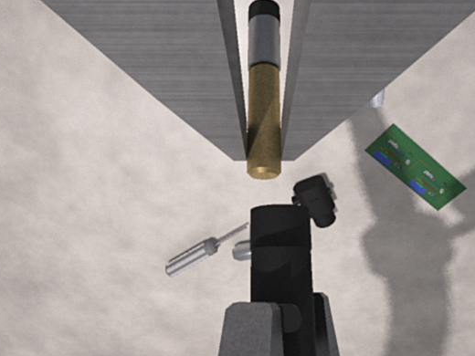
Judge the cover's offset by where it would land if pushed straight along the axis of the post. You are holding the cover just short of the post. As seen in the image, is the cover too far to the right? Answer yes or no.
Yes
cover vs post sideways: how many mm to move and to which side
6.4 mm, left
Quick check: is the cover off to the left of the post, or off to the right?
It's off to the right.
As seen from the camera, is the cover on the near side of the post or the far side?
far
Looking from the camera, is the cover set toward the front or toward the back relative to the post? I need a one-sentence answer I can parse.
It is set toward the back.
